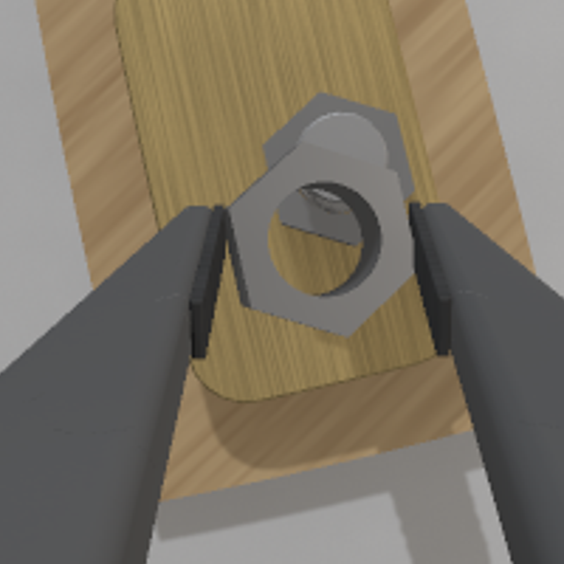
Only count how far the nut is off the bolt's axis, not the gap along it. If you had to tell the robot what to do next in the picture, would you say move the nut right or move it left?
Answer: I'd say move it right.

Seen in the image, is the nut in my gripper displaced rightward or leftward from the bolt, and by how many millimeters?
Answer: Leftward, 5 mm

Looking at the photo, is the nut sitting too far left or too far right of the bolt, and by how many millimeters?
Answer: Too far left, 5 mm

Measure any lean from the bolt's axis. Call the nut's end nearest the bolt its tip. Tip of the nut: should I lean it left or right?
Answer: Right.

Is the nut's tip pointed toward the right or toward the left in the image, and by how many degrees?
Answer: Toward the left, 10°

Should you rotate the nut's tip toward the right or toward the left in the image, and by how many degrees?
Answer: Toward the right, 10°

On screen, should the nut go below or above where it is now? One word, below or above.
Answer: above

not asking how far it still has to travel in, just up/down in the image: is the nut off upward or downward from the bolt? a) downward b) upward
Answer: a

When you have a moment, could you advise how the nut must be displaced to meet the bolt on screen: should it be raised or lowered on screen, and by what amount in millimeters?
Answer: Raised, 14 mm
